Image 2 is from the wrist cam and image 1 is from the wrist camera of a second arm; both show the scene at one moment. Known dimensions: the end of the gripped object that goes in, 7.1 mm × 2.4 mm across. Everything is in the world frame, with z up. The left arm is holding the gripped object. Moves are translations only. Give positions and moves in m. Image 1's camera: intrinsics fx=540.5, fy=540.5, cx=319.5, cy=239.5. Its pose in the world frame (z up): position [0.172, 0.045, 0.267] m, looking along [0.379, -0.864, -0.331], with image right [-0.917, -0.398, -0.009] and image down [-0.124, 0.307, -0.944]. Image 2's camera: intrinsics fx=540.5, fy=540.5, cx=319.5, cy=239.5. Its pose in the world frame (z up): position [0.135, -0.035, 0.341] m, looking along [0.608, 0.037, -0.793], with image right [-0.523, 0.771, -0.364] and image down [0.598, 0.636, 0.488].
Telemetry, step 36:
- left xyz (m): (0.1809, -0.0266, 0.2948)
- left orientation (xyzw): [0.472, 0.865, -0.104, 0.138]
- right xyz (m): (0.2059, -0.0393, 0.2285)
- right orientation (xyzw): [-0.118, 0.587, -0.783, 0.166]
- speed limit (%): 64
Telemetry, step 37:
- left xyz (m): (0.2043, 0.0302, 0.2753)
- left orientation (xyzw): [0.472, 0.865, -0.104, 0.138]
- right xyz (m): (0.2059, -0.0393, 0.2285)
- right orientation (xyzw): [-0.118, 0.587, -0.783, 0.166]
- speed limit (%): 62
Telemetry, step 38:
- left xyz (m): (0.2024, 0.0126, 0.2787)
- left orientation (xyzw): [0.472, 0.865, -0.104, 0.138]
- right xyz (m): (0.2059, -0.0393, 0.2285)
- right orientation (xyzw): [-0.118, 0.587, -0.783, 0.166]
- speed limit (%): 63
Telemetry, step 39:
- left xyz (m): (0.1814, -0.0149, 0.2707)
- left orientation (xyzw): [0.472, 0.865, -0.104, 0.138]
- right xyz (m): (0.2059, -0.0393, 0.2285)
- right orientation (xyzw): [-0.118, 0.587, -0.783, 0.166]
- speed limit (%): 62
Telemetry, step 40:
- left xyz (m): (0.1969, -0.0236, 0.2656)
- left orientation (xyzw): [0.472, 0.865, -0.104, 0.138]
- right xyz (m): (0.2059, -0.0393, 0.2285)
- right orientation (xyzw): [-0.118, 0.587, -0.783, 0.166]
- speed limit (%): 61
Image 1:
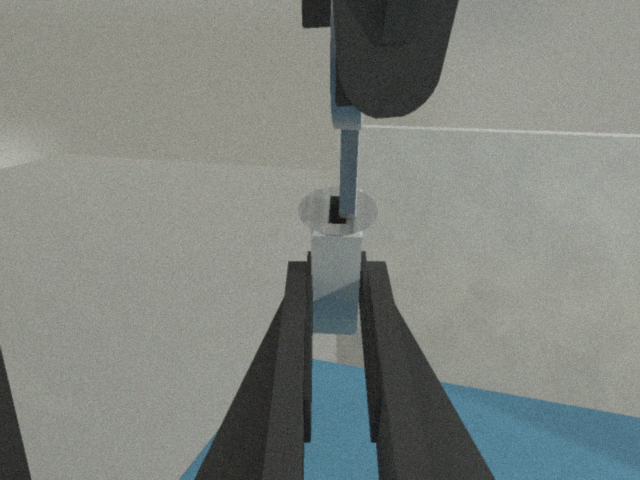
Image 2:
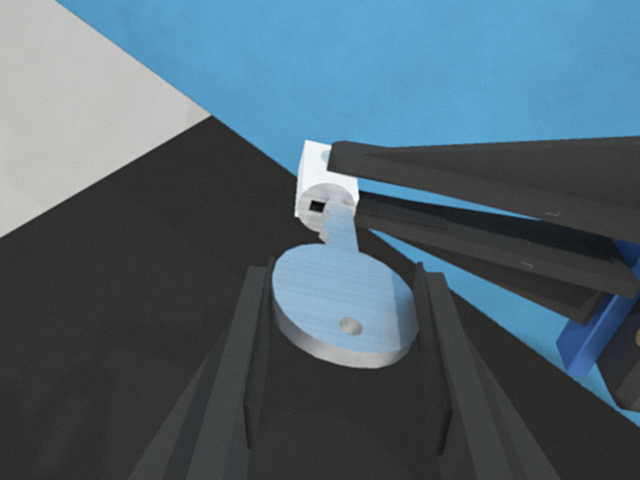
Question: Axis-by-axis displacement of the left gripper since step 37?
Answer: (-0.0074, -0.0538, -0.0097)
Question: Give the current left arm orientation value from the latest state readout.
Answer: [0.472, 0.865, -0.104, 0.138]
